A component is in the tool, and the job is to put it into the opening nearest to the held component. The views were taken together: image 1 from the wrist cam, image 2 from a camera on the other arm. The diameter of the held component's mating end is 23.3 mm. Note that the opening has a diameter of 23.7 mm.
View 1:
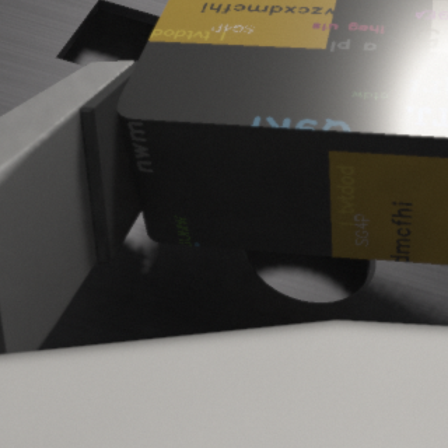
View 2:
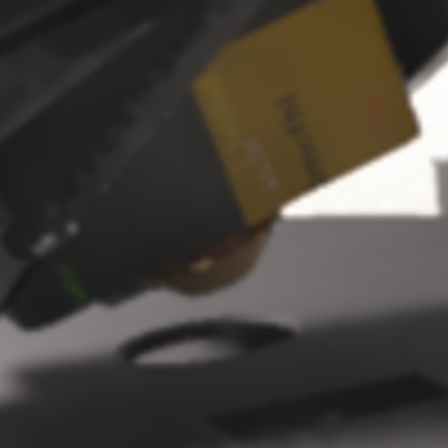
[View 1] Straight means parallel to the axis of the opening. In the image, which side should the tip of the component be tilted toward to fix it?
Left
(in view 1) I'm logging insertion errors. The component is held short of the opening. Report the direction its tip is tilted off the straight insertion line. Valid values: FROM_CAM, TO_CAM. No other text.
FROM_CAM
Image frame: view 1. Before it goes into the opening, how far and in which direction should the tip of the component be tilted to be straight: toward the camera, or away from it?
5° toward the camera
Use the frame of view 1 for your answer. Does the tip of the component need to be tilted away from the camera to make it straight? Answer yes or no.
no
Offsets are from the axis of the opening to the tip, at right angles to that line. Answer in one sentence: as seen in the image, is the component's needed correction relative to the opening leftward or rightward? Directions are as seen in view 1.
Its needed correction is leftward.
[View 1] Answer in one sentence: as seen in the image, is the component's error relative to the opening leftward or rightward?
Its error is rightward.
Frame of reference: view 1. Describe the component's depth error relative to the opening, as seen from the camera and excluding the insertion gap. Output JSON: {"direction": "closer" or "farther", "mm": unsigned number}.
{"direction": "farther", "mm": 1.2}
